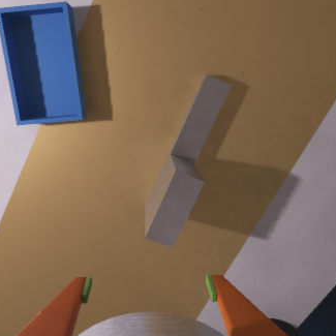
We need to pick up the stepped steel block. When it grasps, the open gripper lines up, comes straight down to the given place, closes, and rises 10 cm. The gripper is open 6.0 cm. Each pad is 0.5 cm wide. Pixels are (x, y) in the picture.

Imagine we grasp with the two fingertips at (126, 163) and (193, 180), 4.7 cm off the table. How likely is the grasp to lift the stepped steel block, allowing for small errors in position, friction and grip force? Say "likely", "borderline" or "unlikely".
unlikely
